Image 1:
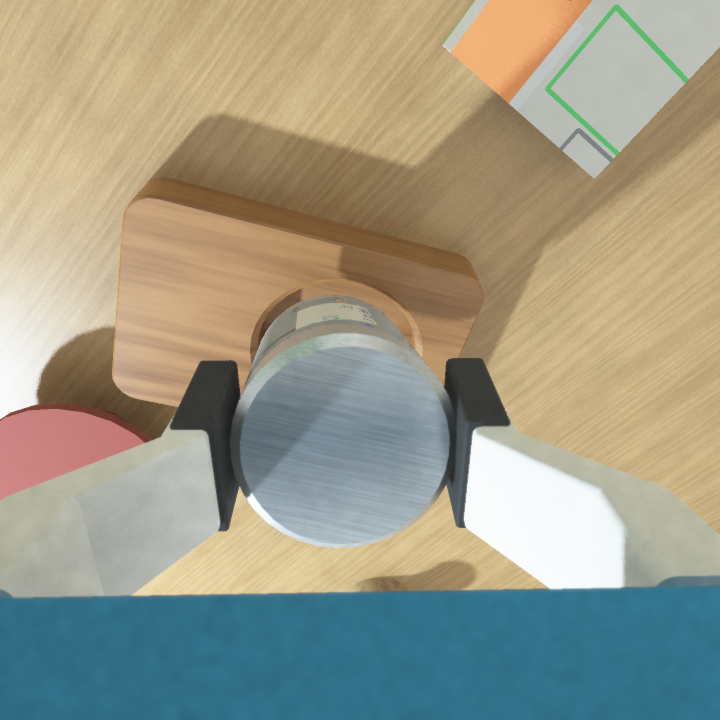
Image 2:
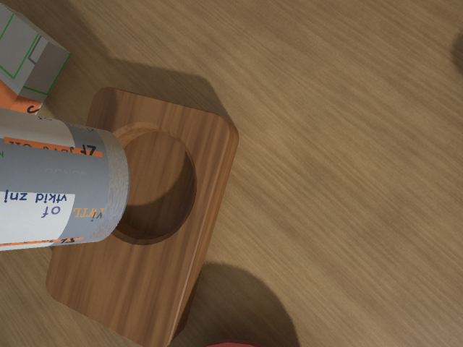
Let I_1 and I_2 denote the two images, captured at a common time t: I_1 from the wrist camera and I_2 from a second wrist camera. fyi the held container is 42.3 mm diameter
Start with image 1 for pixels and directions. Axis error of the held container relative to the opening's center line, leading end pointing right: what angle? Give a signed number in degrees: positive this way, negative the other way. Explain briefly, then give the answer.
Leading end at (332, 368)
50 mm back along its center line: (343, 430)
If it were straight, that would be at (329, 505)
The difference has a component of 12.0 px right
At about 4.9 px/mm, that's 12.0 / 4.9 = 2.4 mm
Its rear end leans asin(2.4 / 50) = 3° that way, so its leading end points left
=> -3
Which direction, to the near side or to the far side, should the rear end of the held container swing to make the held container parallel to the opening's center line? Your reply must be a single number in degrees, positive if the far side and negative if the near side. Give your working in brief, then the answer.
Leading end at (332, 368)
50 mm back along its center line: (343, 430)
If it were straight, that would be at (329, 505)
The difference has a component of 63.5 px to the near side
At about 3.56 px/mm, that's 63.5 / 3.56 = 17.8 mm
Its rear end leans asin(17.8 / 50) = 21° that way, so its leading end points to the far side
=> 21
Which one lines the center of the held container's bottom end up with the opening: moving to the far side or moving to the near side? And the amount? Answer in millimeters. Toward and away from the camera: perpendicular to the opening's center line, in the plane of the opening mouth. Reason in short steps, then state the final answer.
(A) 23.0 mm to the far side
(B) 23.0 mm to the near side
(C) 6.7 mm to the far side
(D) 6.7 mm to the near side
Image 1: leading end at (332, 368), opening at (336, 356)
Image 2: leading end at (100, 185), opening at (140, 183)
Let g be the gap along the axis, d the offset away from image 1's camera, and s the offset to the right in image 1
s ≈ -1.2 mm
In image 1 it looks 3.5 mm out along the axis: 0.56 g + 0.83 d = 3.5
In image 2 it looks 14.5 mm out along the axis: 0.55 g - 0.83 d - 0.05 s = 14.5
Solving: g = 16.2 mm, d = -6.7 mm
=> C
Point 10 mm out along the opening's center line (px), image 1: (336, 375)
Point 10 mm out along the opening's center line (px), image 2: (125, 183)
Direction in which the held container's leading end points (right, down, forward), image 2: [0.61, 0.09, 0.79]
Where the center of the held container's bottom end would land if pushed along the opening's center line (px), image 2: (126, 185)
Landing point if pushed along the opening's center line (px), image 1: (333, 338)
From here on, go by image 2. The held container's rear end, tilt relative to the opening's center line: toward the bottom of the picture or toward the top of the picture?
Up
